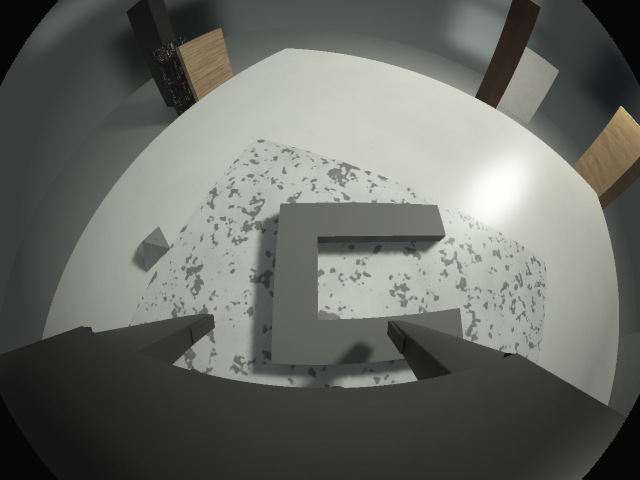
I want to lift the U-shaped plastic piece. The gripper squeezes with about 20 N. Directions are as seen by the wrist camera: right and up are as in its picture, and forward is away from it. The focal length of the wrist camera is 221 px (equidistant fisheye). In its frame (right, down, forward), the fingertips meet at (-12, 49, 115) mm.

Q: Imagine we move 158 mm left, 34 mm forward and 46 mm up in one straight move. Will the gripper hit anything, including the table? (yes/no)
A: no

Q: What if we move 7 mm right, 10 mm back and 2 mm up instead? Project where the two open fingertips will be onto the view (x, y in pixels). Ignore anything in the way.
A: (217, 325) and (406, 330)

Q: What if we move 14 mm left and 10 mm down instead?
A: (197, 333) and (362, 345)

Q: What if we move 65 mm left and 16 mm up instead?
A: (137, 286) and (270, 302)

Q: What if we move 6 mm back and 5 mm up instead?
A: (208, 316) and (391, 323)

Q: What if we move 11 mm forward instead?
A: (222, 315) and (382, 320)

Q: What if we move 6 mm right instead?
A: (223, 322) and (397, 326)
